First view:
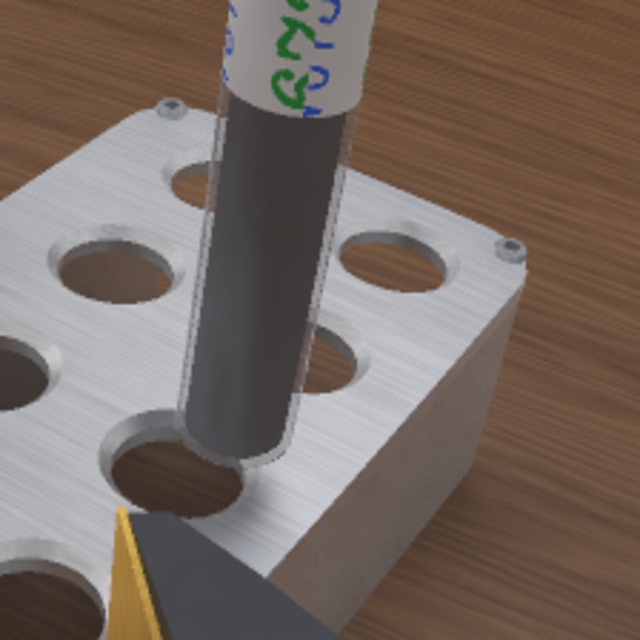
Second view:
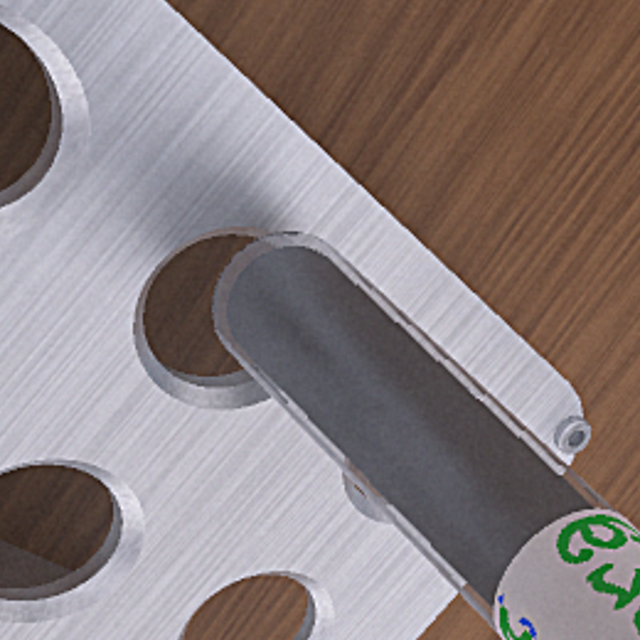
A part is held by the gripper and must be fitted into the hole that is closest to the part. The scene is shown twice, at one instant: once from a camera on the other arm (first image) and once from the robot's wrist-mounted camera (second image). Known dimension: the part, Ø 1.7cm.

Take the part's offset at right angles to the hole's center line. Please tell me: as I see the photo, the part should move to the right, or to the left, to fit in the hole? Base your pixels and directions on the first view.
To the left
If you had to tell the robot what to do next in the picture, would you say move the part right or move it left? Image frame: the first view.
I'd say move it left.
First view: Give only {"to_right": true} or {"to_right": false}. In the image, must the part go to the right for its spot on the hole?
{"to_right": false}
